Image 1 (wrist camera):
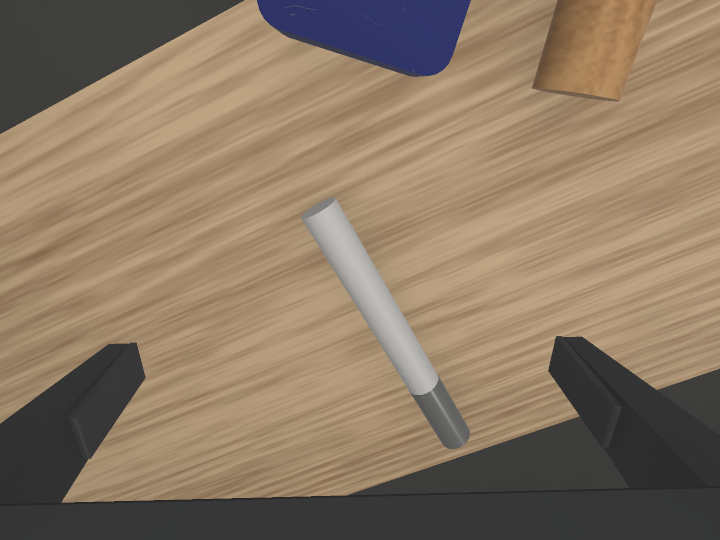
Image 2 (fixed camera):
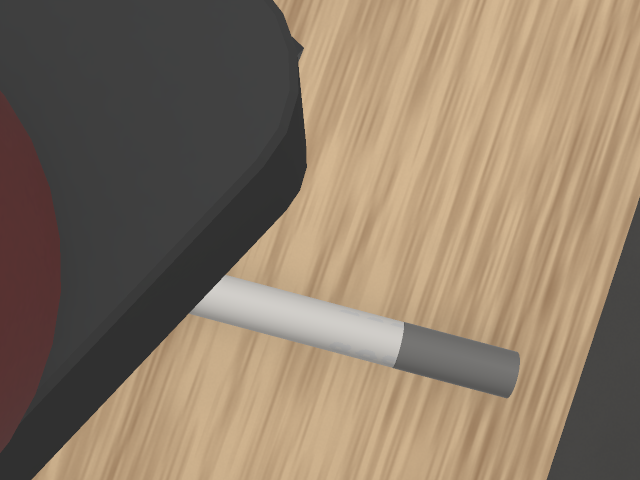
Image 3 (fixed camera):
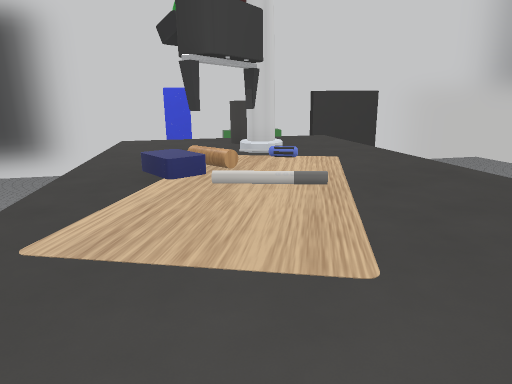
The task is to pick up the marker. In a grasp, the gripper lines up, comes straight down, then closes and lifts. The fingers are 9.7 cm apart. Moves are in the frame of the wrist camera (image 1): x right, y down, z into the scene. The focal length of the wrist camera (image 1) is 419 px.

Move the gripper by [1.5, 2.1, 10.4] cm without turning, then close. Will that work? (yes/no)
yes
